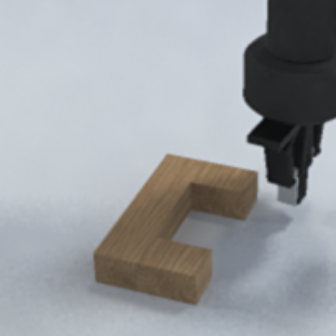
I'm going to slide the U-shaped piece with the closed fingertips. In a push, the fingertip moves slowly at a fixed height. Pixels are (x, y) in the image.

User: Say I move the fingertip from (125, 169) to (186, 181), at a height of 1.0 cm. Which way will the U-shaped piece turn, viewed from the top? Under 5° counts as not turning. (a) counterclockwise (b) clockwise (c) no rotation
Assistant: b
